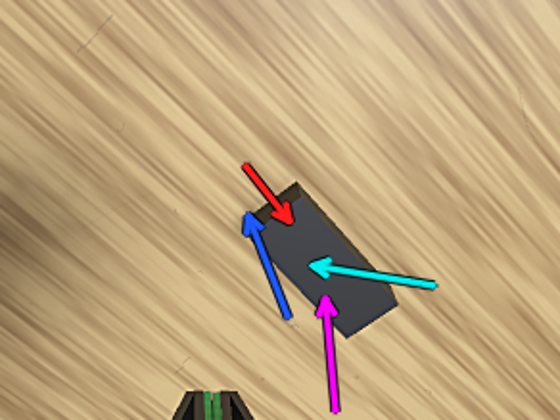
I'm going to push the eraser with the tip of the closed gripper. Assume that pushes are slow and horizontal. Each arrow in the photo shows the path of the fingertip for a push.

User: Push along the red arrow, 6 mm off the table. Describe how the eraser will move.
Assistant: It slides along with almost no turn.

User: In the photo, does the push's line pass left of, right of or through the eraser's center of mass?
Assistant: Through it

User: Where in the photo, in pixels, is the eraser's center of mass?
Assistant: (322, 262)
